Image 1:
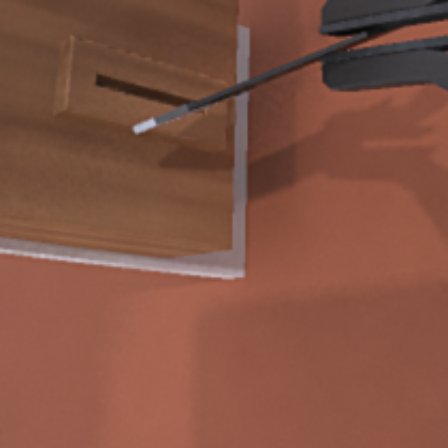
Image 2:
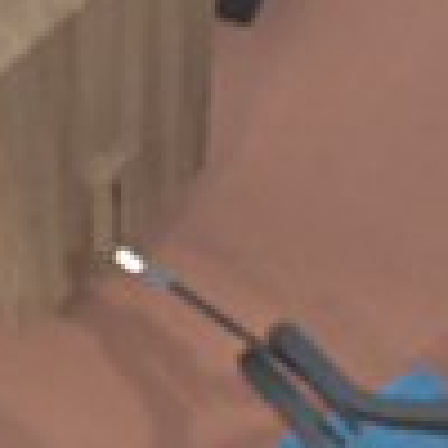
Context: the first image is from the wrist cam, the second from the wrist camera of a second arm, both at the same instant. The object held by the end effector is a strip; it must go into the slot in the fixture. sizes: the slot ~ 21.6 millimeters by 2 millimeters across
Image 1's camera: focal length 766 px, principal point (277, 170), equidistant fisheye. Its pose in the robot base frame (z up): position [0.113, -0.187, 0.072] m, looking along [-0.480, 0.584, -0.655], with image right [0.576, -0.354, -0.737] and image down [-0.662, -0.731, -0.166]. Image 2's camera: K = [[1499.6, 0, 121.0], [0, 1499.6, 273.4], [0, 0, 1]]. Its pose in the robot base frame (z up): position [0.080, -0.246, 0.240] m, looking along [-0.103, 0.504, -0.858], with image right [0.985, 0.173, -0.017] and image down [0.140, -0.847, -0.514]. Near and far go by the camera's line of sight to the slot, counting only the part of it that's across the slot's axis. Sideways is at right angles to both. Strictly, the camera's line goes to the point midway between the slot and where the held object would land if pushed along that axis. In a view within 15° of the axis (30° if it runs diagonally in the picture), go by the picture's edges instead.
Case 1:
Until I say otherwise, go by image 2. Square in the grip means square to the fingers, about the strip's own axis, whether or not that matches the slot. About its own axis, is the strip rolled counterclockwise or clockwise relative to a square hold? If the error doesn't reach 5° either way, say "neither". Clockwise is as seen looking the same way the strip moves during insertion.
Counterclockwise

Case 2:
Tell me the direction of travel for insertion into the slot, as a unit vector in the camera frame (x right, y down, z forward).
[-0.74, -0.57, 0.36]

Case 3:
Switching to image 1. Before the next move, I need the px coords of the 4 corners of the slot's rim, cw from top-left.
(97, 73), (205, 102), (205, 113), (96, 85)

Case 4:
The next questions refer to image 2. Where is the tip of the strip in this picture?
(125, 253)

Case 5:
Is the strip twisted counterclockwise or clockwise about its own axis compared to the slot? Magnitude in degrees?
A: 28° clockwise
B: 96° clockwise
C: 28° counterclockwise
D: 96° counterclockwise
C

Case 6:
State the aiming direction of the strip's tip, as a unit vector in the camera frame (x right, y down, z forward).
[-0.82, -0.56, 0.06]

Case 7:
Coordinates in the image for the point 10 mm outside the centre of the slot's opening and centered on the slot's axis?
(159, 245)

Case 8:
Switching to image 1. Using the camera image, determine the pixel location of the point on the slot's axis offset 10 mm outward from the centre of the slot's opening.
(189, 78)

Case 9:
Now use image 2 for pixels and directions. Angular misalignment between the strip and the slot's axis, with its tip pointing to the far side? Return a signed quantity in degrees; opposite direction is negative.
-18

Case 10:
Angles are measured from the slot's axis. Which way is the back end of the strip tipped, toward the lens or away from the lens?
Away from the lens

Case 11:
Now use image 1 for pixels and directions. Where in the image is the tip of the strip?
(172, 117)

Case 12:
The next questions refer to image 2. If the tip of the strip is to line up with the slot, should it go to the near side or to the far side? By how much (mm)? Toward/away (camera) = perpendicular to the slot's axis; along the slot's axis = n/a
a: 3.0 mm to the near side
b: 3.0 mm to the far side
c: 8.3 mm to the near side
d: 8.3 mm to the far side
b

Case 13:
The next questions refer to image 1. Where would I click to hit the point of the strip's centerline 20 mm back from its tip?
(279, 72)

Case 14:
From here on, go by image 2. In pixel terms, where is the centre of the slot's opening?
(118, 215)

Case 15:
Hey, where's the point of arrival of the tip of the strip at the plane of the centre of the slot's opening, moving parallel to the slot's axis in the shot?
(97, 232)

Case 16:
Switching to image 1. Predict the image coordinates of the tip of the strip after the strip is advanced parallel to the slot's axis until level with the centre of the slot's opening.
(148, 126)

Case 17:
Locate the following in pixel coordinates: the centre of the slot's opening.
(153, 94)
